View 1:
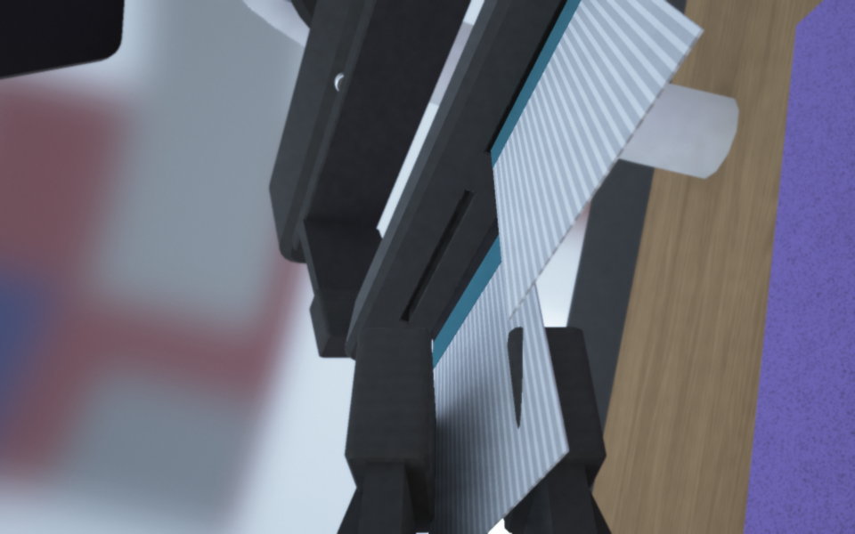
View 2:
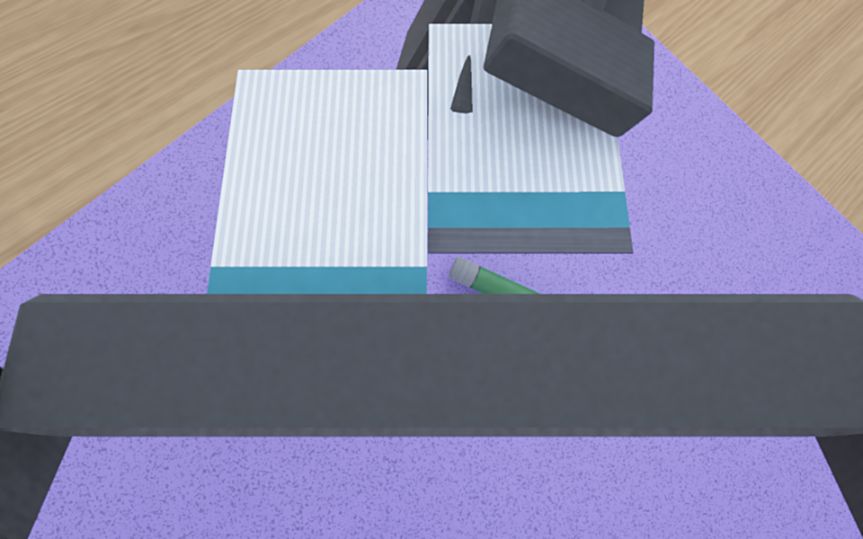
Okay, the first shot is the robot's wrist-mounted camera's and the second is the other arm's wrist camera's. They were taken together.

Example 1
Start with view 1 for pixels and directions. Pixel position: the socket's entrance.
(434, 262)
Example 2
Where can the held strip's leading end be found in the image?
(471, 264)
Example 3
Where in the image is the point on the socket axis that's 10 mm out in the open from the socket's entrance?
(432, 298)
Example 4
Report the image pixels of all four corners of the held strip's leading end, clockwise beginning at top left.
(512, 192), (515, 193), (437, 324), (435, 323)
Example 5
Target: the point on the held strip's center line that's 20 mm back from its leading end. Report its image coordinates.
(477, 358)
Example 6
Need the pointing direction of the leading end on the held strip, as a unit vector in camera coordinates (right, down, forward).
[0.03, -0.61, 0.79]
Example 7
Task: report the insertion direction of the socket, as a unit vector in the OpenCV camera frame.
[0.05, -0.59, 0.80]
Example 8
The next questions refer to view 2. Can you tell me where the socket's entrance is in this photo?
(601, 309)
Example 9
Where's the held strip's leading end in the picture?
(530, 253)
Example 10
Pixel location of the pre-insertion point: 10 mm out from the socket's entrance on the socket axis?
(593, 240)
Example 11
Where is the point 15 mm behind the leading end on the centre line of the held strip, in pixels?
(524, 163)
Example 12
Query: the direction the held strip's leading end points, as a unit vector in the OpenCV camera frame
[-0.01, 0.93, -0.37]
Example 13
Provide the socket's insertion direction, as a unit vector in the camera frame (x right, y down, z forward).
[0.00, 0.94, -0.34]
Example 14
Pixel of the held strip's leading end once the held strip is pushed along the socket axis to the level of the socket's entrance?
(534, 315)
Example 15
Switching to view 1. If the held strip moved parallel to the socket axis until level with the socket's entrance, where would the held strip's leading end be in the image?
(470, 232)
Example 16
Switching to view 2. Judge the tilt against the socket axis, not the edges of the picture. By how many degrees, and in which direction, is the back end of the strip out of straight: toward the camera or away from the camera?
2°, away from the camera
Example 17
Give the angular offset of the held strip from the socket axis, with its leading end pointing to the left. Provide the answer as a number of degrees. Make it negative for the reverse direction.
0
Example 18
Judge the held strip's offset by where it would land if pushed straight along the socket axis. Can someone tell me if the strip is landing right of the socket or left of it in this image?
It's landing left of it.
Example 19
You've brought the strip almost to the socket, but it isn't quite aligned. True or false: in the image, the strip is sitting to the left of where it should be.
True
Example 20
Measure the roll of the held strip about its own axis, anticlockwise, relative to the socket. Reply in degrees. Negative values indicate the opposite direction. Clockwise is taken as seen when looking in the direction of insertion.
-1
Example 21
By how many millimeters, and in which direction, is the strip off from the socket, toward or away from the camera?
1.1 mm away from the camera
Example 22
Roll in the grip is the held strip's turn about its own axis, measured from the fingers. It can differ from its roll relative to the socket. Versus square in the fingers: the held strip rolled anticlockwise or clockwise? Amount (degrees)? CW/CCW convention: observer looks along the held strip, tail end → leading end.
25 deg clockwise
